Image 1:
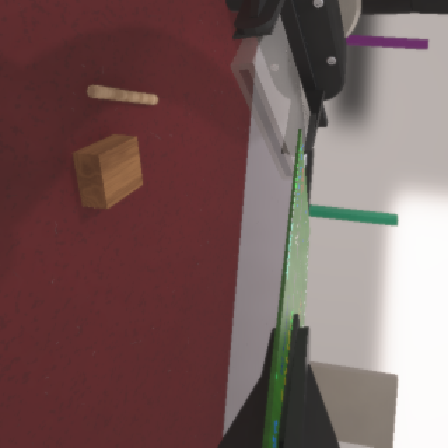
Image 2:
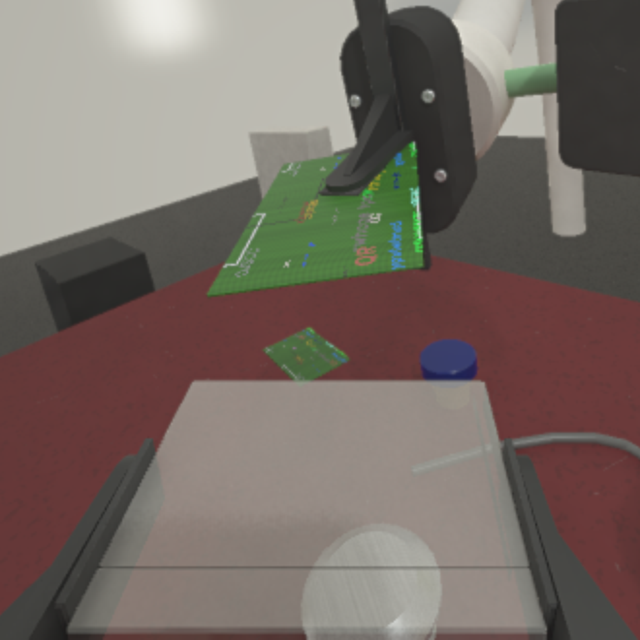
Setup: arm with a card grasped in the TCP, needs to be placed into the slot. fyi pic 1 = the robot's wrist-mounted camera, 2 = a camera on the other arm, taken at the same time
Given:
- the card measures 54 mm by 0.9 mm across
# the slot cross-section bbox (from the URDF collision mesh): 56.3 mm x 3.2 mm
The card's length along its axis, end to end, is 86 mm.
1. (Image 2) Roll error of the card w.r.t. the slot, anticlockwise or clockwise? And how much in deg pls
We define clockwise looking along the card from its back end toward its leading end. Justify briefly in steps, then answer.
Across its leading end, its midline runs from [212, 295] to [417, 267]
Matched to the slot, that would run from [207, 280] to [419, 283]
So it's rolled about 10° clockwise
Answer: 10° clockwise
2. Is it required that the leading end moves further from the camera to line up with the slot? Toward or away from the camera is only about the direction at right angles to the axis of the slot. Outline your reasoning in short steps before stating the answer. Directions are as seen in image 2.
Image 2: leading end at [312, 281], slot at [338, 396]
Image 1: leading end at [305, 186], slot at [269, 130]
Let g be the gap along the axis, d the offset away from image 2's camera, and s the offset to the right in image 2
s ≈ -10.5 mm
In image 2 it looks 24.5 mm out along the axis: 0.7 g - 0.72 d - 0.05 s = 24.5
In image 1 it looks 15.6 mm out along the axis: 0.73 g + 0.43 d - 0.53 s = 15.6
Solving: g = 21.2 mm, d = -12.7 mm
Answer: Yes
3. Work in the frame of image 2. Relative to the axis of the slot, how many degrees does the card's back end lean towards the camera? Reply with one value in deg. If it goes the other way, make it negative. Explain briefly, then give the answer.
Leading end at [312, 281]
50 mm back along its center line: [337, 192]
If it were straight, that would be at [334, 201]
The difference has a component of 9.6 px nearer to the camera
At about 2.75 px/mm, that's 9.6 / 2.75 = 3.5 mm
Its back end leans asin(3.5 / 50) = 4° that way, so its leading end points further from the camera
Answer: +4
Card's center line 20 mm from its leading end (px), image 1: [300, 239]
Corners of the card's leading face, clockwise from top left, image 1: [298, 131], [301, 131], [309, 227], [307, 227]
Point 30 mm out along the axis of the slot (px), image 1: [251, 197]
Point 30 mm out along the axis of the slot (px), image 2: [349, 311]
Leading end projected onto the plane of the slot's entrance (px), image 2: [297, 339]
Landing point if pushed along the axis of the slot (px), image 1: [311, 141]
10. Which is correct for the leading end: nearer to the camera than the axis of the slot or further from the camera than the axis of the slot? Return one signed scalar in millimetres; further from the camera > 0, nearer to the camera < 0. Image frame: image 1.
+1.4
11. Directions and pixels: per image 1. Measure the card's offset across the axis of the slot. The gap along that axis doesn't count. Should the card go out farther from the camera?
No
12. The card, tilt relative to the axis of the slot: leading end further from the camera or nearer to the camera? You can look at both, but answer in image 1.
Further
